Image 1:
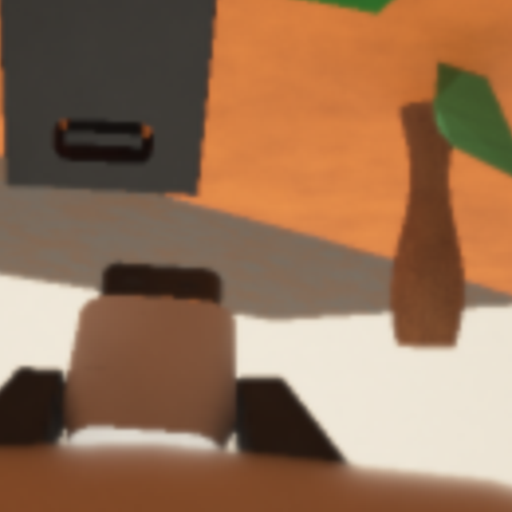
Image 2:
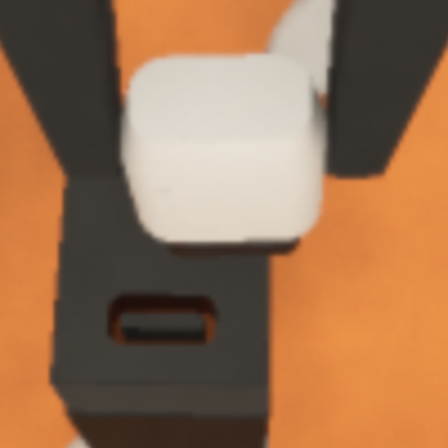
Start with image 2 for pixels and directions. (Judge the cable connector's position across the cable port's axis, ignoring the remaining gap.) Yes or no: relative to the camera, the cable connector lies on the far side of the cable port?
No
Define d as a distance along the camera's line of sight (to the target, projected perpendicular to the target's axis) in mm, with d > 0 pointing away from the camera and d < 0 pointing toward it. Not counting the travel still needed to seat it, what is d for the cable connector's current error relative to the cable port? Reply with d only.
-2
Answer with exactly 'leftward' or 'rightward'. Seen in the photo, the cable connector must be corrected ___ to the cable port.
leftward
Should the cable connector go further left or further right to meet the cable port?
left
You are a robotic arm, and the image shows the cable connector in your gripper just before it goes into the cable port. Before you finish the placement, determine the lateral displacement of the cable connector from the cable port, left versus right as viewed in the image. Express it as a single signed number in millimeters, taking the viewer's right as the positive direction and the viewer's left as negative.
+10 mm
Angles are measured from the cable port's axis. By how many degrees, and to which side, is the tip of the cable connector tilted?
2° to the right
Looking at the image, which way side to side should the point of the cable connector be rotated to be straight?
Left
